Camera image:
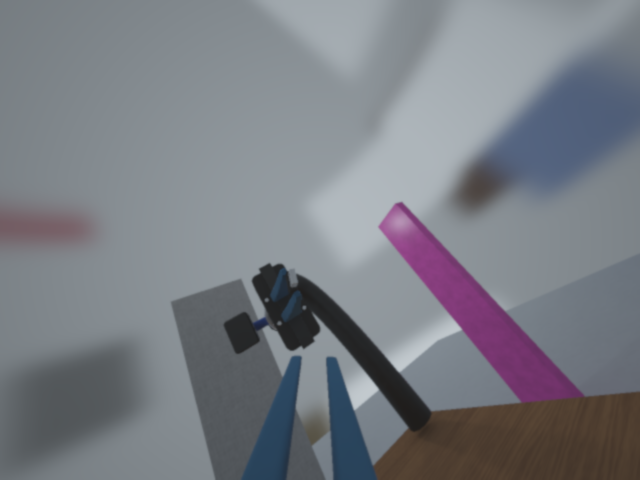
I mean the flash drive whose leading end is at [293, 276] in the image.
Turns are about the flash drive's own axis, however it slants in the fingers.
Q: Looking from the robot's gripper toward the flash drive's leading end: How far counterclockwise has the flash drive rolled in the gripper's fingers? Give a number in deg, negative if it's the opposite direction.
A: 19

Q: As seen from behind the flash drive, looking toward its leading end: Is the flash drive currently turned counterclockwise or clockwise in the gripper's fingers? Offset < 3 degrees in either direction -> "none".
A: Counterclockwise

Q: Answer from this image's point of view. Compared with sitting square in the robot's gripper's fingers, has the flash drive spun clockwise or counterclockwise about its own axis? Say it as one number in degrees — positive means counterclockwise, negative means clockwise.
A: -19

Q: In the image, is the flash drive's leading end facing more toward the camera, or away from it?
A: Toward

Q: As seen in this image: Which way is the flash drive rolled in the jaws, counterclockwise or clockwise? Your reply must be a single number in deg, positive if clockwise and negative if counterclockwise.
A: 19
